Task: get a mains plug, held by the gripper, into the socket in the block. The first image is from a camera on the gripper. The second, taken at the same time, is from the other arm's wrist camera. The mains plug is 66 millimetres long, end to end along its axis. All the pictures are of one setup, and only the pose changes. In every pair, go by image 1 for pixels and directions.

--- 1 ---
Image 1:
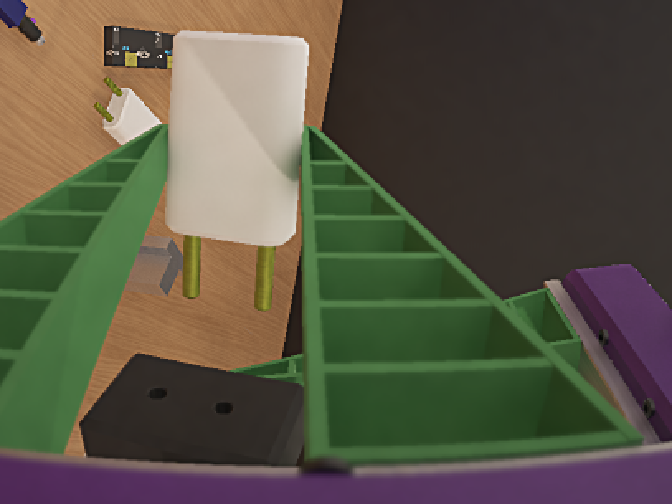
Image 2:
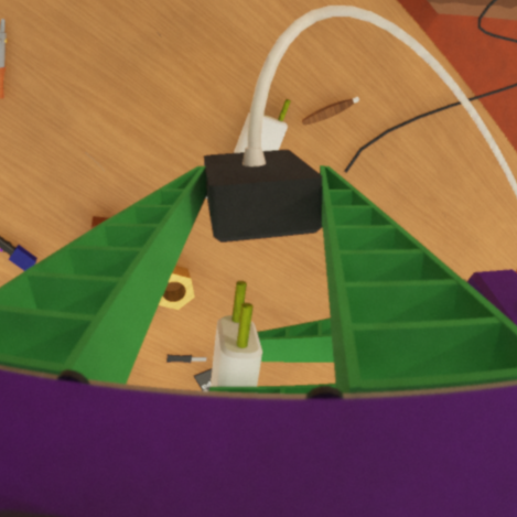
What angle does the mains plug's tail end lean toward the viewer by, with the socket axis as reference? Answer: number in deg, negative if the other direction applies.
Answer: -10
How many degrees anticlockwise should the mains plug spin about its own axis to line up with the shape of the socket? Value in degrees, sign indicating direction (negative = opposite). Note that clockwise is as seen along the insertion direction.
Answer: -1
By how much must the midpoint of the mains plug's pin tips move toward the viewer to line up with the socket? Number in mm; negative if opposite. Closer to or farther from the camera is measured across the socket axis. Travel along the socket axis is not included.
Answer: 3.4
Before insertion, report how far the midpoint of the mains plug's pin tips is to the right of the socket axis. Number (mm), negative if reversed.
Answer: 10.8
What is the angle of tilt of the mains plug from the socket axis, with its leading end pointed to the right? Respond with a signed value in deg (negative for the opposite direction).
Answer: -5
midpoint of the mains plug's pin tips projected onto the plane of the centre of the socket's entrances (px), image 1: (229, 389)

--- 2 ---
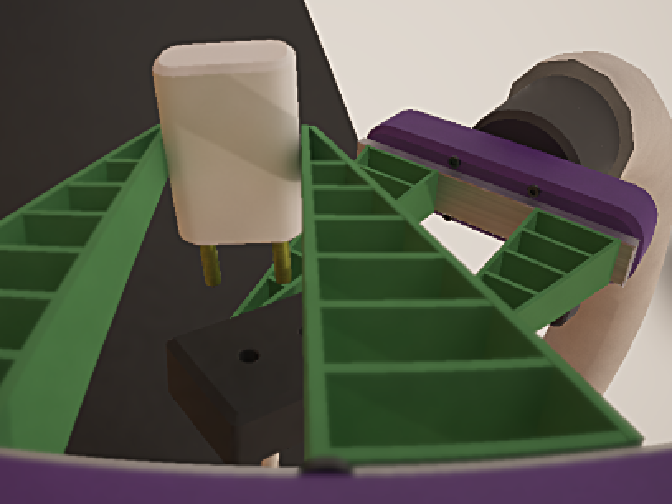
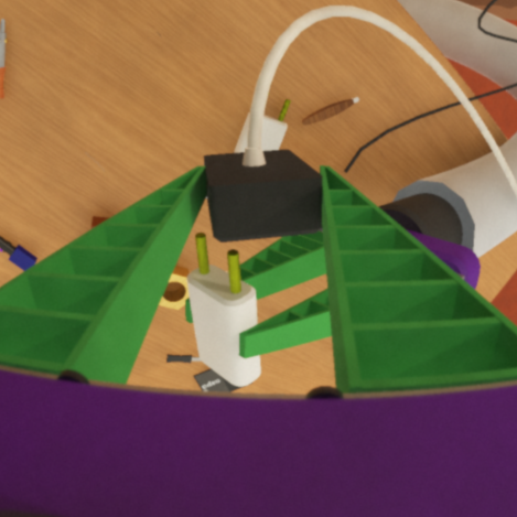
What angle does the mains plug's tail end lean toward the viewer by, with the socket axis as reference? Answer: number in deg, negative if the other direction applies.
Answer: 6
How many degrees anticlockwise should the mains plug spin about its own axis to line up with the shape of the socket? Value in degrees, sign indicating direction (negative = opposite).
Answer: 36
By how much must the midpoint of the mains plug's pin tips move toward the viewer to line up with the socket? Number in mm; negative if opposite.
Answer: 13.3
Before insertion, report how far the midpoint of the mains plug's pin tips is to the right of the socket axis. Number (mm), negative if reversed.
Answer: -9.1
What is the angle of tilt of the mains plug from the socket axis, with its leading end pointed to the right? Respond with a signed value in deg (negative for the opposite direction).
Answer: 7
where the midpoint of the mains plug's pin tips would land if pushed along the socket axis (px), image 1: (247, 309)
